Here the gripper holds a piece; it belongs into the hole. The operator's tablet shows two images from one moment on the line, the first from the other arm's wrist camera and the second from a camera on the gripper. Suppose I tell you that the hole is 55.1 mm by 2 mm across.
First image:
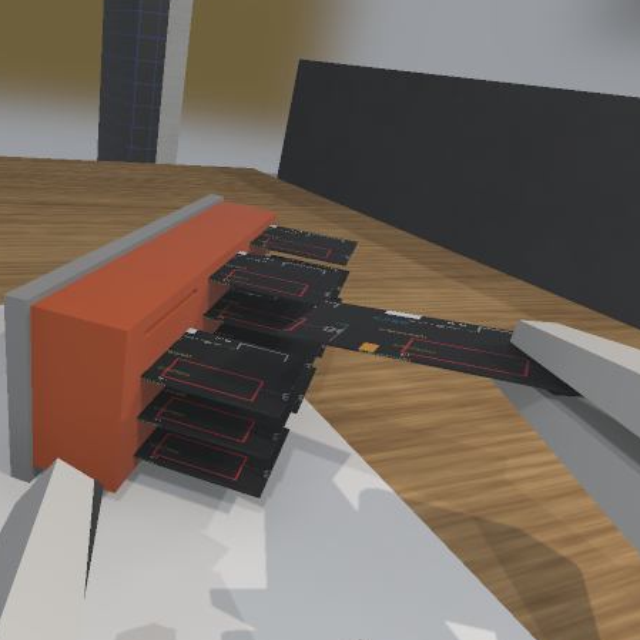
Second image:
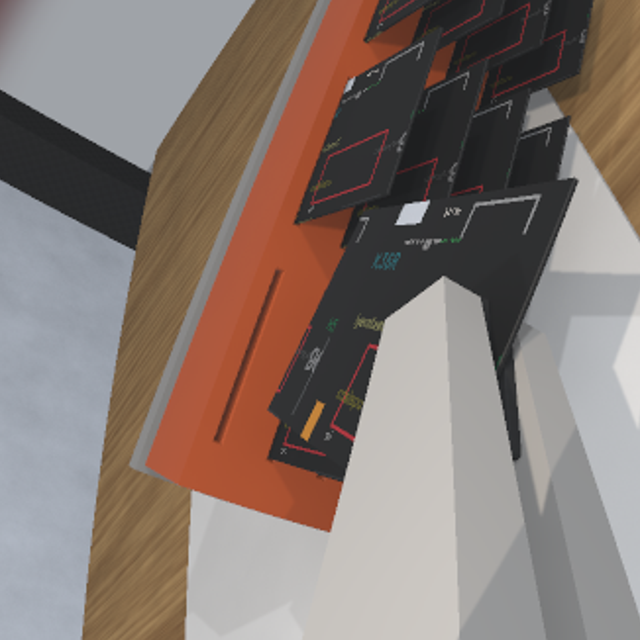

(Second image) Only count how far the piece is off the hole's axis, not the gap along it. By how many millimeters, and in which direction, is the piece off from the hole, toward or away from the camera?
2 mm toward the camera

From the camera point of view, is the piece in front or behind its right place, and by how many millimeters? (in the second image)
In front, 2 mm

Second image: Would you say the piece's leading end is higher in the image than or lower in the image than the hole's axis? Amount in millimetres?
higher, 12 mm

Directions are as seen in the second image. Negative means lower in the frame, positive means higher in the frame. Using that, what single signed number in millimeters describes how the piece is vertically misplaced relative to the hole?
+12 mm

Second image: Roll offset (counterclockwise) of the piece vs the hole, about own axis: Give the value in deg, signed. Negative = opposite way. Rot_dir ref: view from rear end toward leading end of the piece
-3

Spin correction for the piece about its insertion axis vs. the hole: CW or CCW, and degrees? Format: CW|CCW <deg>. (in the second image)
CCW 3

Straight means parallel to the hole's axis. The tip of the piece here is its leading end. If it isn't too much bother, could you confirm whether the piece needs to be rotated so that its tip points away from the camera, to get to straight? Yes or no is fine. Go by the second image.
No

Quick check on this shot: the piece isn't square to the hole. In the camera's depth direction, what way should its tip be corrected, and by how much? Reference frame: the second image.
Toward the camera, 10°

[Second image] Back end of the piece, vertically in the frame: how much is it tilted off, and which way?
6°, down

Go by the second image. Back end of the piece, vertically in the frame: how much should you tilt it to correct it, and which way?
6°, up
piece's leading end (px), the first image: [303, 316]
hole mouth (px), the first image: [173, 310]
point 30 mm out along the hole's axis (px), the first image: [248, 328]
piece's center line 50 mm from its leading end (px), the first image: [446, 341]
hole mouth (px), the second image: [249, 354]
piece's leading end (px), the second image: [317, 309]
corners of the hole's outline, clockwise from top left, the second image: [277, 270], [282, 272], [221, 441], [215, 439]
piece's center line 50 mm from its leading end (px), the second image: [402, 328]
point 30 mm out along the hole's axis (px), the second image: [293, 356]
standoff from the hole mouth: 48 mm
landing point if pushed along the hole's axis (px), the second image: [243, 315]
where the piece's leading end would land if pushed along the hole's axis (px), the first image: [184, 288]

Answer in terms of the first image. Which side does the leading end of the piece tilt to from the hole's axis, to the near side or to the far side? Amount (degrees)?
far side, 11 degrees

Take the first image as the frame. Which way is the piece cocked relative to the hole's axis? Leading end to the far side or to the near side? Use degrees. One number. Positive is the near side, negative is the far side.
-11
